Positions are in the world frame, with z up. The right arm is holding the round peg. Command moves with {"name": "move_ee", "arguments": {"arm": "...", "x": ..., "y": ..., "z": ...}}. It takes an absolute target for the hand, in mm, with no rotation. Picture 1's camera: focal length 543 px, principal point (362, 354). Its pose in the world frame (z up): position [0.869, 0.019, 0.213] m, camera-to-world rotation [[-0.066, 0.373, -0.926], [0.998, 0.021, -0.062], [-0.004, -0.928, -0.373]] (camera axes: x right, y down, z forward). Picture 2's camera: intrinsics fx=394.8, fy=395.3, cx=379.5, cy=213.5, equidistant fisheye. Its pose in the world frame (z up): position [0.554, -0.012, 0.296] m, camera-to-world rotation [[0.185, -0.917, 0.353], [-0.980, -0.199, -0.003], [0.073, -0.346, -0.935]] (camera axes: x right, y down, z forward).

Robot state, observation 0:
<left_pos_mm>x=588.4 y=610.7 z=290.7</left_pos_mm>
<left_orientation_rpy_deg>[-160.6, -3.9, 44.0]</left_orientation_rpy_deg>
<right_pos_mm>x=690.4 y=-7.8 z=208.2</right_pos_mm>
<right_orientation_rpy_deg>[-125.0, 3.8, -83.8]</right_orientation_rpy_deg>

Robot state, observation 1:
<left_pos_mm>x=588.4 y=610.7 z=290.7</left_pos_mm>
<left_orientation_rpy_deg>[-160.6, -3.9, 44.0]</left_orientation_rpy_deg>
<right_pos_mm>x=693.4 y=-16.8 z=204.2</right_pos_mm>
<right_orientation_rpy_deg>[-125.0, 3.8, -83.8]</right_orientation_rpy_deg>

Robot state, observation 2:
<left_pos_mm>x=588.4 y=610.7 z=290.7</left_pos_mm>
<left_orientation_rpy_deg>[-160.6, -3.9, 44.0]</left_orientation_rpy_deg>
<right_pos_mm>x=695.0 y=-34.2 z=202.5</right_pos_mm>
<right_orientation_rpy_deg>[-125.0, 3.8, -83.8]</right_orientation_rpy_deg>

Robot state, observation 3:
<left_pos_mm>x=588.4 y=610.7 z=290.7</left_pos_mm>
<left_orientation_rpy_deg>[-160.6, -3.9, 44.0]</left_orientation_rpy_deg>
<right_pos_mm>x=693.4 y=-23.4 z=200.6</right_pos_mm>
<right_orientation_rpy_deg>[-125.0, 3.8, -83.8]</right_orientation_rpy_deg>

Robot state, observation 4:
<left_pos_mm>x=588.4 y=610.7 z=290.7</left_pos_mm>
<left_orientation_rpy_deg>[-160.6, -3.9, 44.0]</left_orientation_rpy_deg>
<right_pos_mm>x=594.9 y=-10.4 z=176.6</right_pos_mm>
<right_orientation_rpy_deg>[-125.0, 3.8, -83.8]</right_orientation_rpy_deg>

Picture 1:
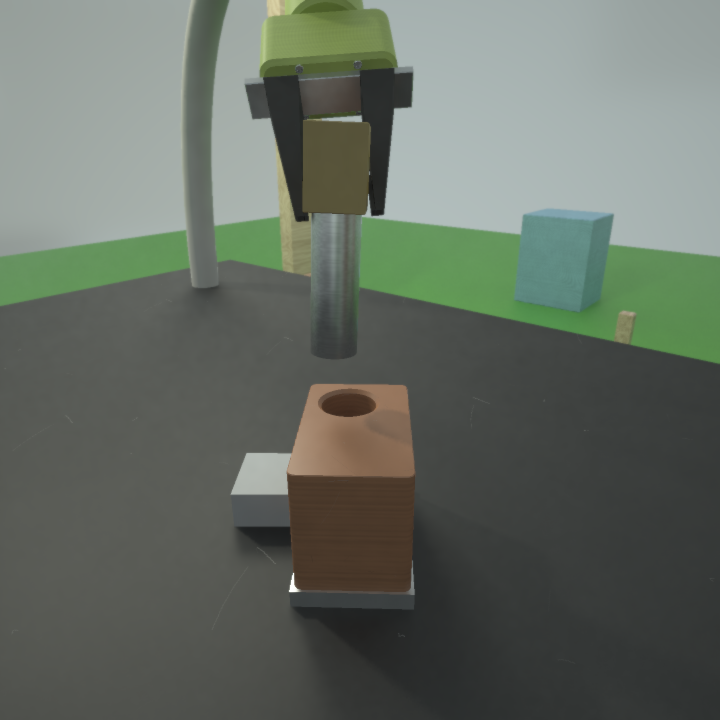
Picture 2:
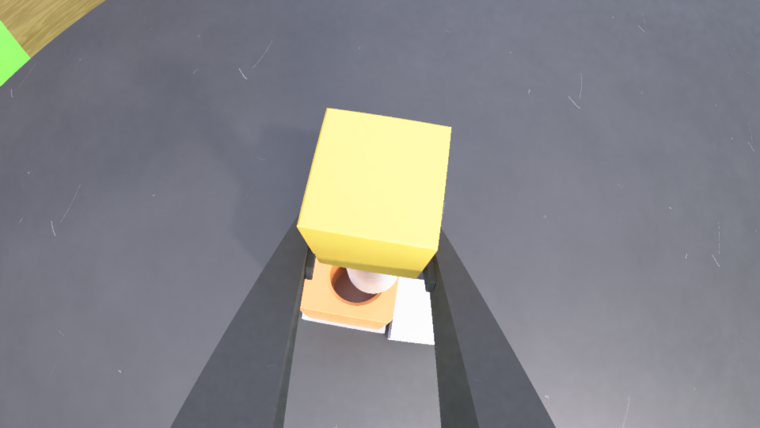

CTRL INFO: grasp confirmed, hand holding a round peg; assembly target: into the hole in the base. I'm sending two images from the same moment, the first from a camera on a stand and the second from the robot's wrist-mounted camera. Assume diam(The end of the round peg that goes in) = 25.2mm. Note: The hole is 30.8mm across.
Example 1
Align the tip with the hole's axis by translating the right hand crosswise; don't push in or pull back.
{"name": "move_ee", "arguments": {"arm": "right", "x": 595.6, "y": -2.5, "z": 176.6}}
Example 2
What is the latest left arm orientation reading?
[-160.6, -3.9, 44.0]
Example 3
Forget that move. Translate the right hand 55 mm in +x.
{"name": "move_ee", "arguments": {"arm": "right", "x": 649.9, "y": -10.4, "z": 176.6}}
